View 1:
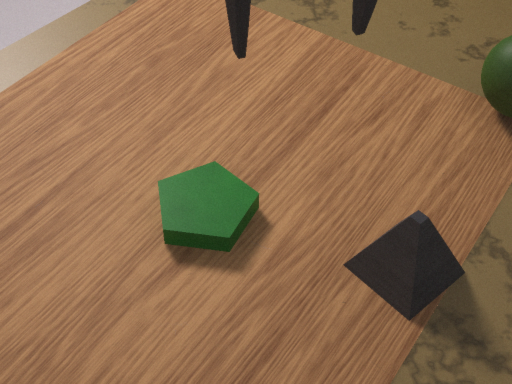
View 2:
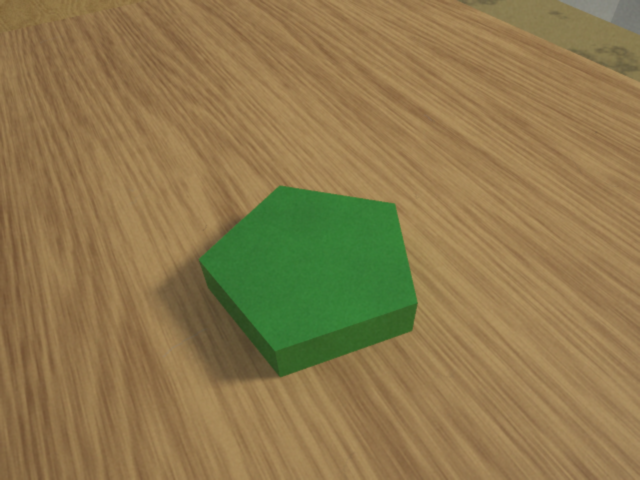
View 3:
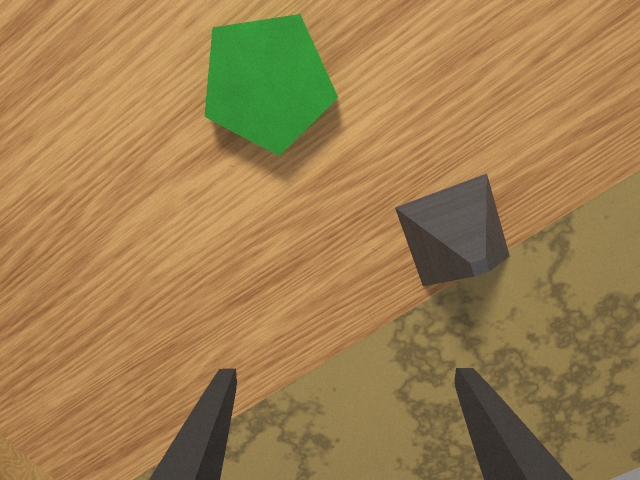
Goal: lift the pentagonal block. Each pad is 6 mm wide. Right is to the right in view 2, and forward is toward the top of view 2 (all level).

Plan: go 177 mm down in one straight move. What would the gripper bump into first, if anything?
Nothing
